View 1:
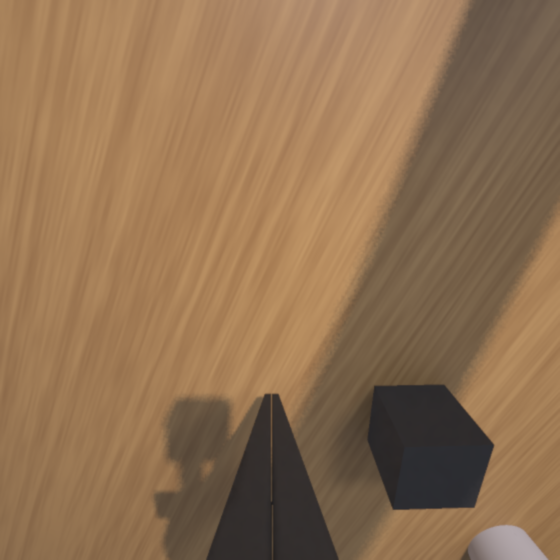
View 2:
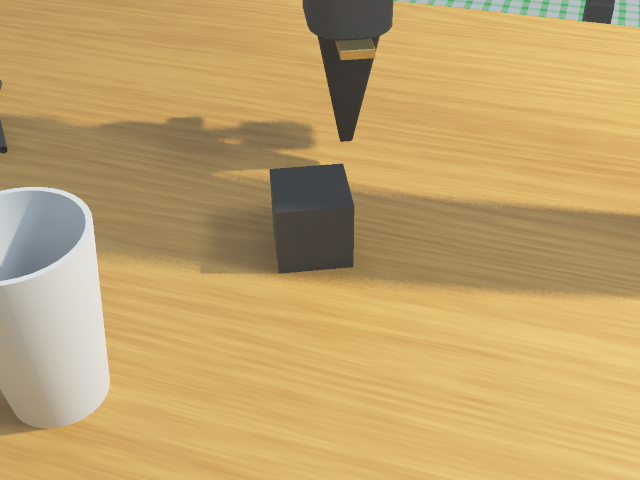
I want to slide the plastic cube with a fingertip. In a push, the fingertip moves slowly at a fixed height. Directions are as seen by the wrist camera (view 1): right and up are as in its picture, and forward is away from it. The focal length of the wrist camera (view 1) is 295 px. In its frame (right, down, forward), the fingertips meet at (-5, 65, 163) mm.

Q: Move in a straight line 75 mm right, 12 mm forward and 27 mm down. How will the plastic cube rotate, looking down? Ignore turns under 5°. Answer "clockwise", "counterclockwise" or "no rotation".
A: no rotation
